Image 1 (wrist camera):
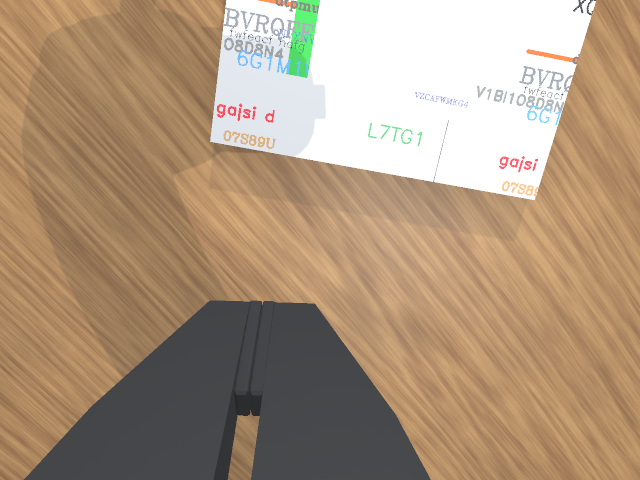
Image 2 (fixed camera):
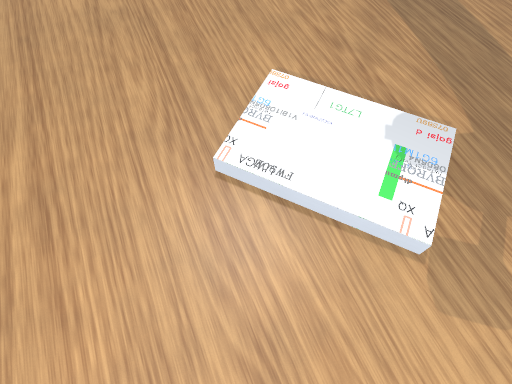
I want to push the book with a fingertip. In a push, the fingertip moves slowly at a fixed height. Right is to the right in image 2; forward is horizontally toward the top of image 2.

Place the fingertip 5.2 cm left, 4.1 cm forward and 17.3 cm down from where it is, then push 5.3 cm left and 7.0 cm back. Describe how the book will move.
It slides, and turns counterclockwise by about 25° (seen from above).
